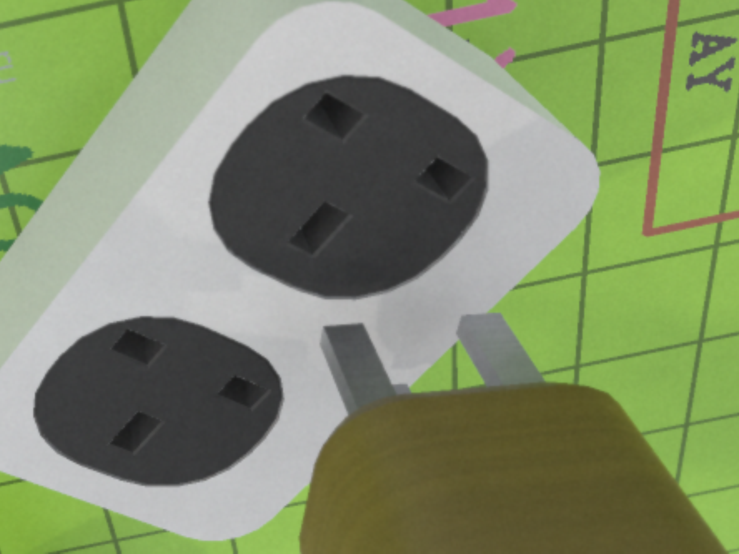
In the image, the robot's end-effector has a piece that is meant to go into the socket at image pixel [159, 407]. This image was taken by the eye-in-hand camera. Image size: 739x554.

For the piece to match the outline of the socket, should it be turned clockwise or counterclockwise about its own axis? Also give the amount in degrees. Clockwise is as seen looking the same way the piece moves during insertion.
clockwise, 33°
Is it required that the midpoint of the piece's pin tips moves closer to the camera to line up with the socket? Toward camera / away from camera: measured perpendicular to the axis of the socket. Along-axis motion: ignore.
no
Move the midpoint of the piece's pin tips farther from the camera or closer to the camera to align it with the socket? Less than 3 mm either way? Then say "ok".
ok
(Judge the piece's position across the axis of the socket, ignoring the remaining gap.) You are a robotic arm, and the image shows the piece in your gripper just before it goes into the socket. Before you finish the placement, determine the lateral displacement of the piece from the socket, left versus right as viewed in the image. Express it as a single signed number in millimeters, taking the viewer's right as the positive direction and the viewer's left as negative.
+39.6 mm
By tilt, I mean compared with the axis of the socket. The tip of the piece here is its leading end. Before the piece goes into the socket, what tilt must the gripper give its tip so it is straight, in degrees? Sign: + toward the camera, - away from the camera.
-4°
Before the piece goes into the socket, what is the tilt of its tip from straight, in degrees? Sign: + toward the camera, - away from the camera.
+4°
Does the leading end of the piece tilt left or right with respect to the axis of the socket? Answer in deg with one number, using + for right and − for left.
0
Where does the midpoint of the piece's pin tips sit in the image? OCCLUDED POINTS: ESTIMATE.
(397, 367)
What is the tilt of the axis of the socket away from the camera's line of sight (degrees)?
50°
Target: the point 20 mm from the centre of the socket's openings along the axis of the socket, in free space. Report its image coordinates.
(177, 515)
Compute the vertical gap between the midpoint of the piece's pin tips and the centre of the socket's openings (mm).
6.7 mm
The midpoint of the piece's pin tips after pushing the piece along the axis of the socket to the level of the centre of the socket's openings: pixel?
(382, 336)
